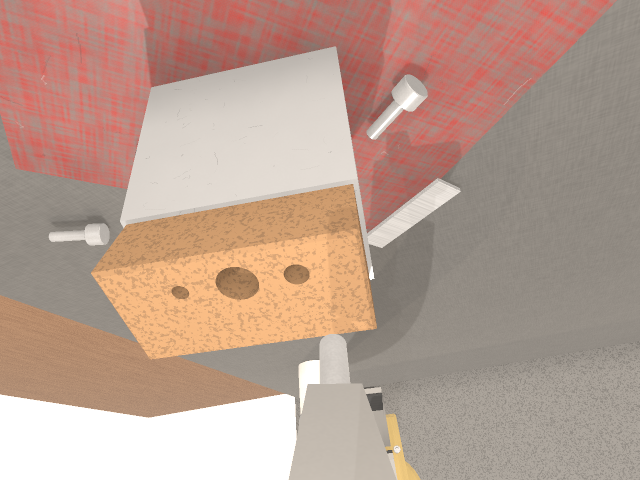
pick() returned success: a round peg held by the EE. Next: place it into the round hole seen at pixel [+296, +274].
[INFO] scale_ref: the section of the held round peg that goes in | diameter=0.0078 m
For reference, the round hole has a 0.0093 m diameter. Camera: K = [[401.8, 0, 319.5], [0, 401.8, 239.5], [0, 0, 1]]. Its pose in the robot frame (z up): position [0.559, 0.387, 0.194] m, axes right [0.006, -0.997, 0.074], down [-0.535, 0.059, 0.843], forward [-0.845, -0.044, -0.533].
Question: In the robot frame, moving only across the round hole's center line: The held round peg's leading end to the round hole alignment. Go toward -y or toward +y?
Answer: +y
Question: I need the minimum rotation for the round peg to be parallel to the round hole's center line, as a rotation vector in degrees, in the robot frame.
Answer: [0, -14, 1]
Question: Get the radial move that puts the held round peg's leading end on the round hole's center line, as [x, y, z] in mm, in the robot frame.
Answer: [-0.5, 12.3, -0.8]
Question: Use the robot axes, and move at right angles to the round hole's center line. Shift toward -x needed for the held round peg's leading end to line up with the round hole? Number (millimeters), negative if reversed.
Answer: 0.5
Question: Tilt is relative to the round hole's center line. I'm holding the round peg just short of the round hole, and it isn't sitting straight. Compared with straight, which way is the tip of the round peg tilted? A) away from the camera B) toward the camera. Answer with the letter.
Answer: A
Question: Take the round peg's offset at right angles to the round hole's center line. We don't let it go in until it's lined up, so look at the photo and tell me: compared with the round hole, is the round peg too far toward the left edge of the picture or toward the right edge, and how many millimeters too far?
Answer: Toward the right edge, 12.3 mm
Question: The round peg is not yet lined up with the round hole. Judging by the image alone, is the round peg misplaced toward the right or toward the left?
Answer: Toward the right
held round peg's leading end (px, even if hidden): [332, 344]
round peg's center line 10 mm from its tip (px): [334, 366]
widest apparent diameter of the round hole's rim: 26 px
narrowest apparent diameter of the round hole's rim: 20 px
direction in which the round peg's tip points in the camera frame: [0.00, -0.36, 0.93]
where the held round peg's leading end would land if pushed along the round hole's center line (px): [331, 273]
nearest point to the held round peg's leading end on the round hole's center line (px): [290, 344]
